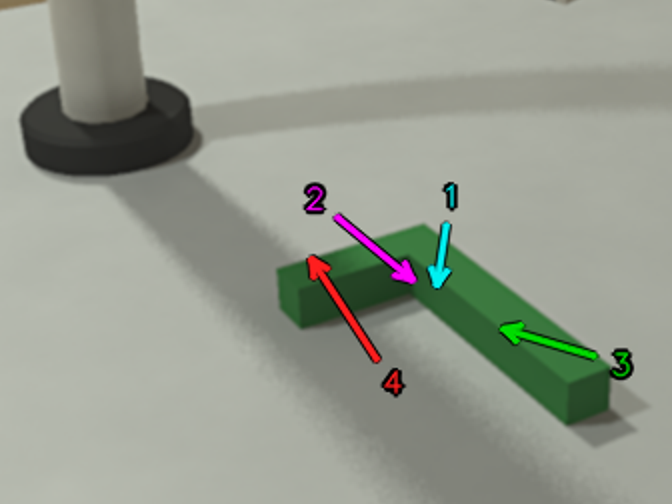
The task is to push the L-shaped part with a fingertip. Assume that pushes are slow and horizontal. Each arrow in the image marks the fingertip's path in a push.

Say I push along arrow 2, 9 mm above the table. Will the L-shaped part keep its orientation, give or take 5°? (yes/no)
yes
